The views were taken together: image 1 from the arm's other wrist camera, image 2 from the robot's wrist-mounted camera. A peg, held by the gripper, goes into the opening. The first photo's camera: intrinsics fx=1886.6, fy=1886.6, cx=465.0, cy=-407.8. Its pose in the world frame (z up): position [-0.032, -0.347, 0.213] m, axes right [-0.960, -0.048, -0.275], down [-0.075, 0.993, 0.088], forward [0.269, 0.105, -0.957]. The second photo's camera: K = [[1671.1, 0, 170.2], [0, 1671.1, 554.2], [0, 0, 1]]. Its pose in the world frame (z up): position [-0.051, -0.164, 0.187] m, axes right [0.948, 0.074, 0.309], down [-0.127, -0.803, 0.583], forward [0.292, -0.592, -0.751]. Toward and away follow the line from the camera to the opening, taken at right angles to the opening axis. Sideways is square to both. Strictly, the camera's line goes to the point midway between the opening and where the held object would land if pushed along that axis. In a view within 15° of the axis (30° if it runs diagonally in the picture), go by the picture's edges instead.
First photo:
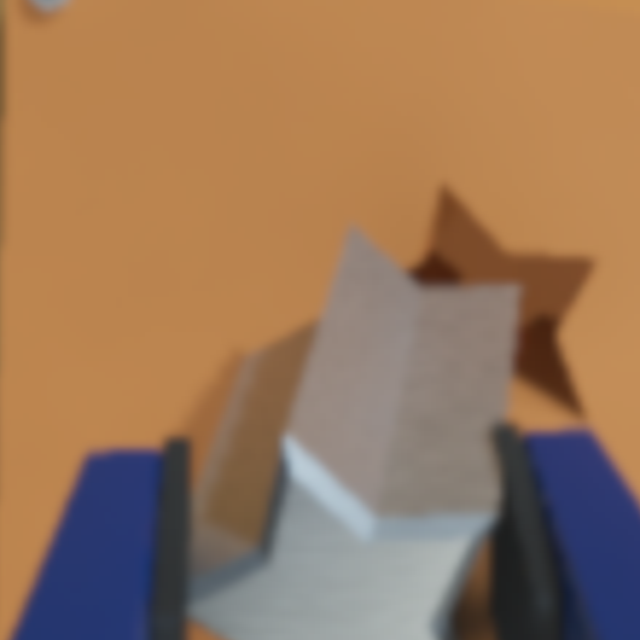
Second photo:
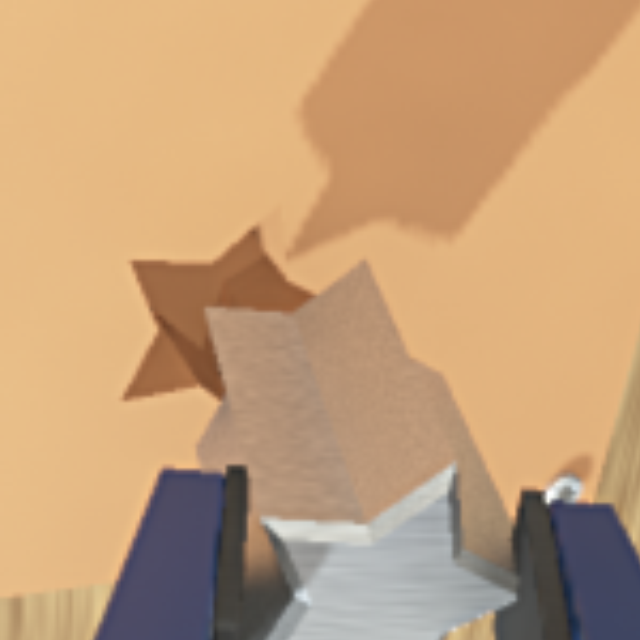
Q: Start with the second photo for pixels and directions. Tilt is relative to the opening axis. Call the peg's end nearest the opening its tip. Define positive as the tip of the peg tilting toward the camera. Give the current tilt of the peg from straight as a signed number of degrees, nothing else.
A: -7

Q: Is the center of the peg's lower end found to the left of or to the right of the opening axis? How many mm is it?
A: Right, 4 mm

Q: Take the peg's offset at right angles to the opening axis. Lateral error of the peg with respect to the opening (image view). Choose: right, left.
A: Right

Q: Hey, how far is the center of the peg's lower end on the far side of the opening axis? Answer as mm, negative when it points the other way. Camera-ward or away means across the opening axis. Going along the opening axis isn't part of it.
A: 3

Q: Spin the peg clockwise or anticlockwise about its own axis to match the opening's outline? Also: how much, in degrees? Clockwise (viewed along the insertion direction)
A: Clockwise, 2°

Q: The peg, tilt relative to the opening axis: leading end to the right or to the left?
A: Right
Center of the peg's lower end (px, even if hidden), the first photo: (397, 357)
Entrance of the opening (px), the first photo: (478, 320)
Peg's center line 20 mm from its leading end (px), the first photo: (371, 472)
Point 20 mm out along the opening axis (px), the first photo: (420, 419)
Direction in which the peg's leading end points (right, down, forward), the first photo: [0.07, -0.10, 0.99]
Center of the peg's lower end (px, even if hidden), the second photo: (307, 371)
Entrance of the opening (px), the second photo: (228, 323)
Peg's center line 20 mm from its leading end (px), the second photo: (343, 475)
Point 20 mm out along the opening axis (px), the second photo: (293, 417)
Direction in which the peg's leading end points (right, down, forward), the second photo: [-0.11, -0.60, 0.79]
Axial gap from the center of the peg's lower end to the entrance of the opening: 11 mm
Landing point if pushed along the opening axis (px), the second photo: (271, 323)
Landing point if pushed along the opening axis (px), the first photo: (429, 307)
